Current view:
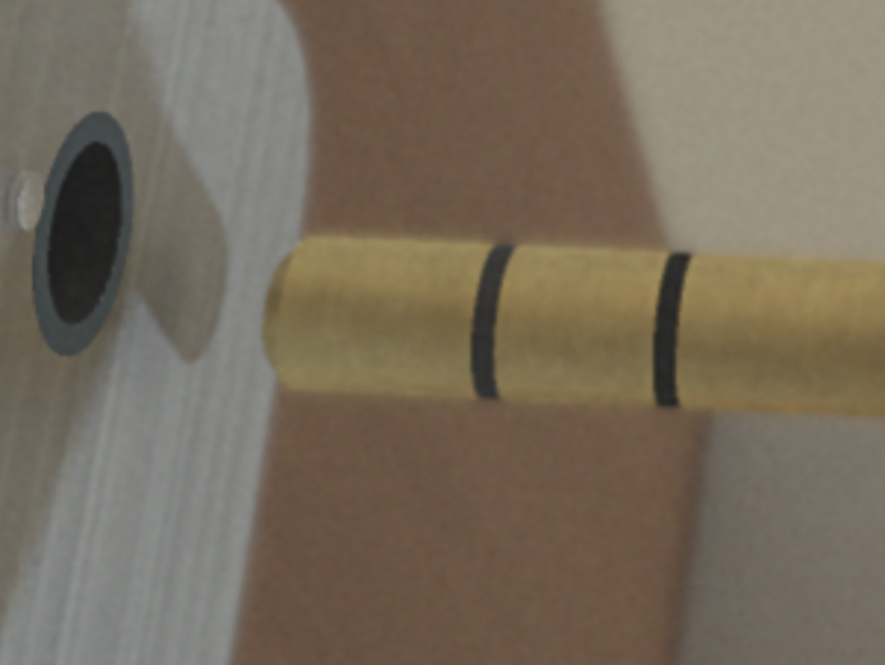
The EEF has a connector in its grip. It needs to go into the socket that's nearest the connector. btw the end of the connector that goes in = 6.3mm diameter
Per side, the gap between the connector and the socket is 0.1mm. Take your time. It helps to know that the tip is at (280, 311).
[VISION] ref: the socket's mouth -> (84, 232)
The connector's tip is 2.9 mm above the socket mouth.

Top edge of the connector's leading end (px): (287, 256)
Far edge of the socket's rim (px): (118, 234)
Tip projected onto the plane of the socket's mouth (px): (214, 308)
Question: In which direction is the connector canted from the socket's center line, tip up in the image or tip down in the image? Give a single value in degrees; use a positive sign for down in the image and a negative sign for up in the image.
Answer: 0
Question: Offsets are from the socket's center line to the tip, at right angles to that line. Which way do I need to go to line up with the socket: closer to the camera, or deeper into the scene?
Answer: Closer to the camera.
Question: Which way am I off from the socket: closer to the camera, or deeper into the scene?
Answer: Deeper into the scene.
